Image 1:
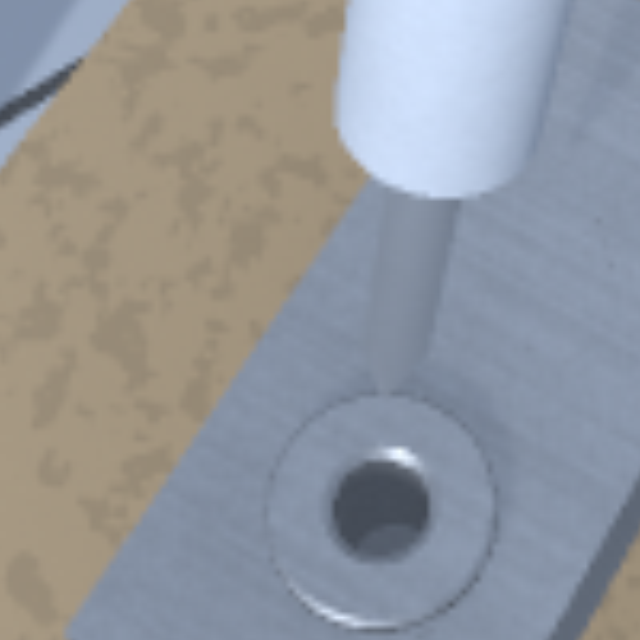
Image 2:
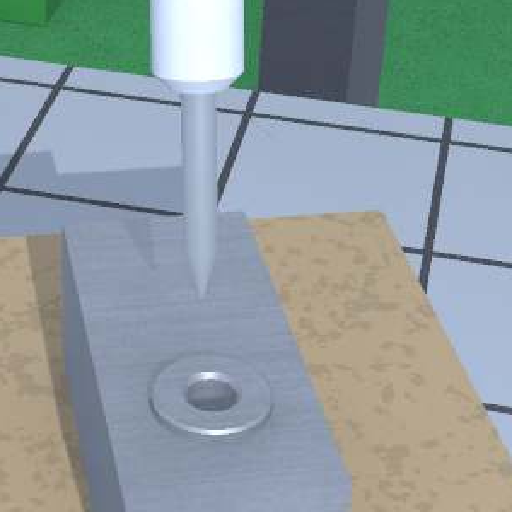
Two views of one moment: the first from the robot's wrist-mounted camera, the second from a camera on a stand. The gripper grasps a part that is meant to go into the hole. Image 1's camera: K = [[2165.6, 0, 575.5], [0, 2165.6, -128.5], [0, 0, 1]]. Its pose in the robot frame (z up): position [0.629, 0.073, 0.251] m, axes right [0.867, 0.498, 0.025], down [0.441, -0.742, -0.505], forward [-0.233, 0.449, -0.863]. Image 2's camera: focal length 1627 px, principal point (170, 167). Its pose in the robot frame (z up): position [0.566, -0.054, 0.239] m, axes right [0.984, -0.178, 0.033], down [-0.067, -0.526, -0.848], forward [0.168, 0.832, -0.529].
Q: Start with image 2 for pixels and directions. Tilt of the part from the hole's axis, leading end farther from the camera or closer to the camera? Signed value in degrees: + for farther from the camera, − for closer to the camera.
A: -16
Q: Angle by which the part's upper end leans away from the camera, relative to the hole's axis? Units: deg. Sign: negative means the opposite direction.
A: 16
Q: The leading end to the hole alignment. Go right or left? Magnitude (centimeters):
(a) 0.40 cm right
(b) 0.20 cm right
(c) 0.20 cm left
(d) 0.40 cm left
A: b
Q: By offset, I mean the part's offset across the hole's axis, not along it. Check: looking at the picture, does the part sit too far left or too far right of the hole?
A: Too far left
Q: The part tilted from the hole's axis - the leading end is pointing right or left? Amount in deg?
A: 4 degrees right
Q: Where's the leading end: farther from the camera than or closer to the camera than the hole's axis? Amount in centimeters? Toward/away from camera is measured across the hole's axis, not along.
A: 0.32 cm farther
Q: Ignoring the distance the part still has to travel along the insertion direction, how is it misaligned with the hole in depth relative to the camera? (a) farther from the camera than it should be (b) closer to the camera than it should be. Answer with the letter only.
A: a
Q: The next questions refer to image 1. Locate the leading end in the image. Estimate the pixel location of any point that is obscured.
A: (385, 394)
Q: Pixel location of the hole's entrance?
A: (380, 504)
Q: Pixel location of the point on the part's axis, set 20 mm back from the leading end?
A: (421, 204)
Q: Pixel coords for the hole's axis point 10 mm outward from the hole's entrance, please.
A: (372, 463)
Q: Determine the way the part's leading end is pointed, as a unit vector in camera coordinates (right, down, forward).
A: [-0.16, 0.69, 0.70]
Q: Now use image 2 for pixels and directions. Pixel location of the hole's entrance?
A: (211, 391)
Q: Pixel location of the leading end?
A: (201, 296)
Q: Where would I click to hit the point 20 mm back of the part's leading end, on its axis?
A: (198, 138)
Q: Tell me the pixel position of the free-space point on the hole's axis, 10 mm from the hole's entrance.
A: (215, 327)
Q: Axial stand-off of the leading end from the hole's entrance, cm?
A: 1.22 cm
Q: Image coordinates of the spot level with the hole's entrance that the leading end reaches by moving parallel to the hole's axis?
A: (197, 374)
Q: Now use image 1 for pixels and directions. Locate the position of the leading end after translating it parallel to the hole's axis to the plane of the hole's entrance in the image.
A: (394, 448)
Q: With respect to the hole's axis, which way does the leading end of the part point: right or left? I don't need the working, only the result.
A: left
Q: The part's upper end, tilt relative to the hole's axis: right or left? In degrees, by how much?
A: 11 degrees right
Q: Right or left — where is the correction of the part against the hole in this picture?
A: Left
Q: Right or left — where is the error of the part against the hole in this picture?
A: Right
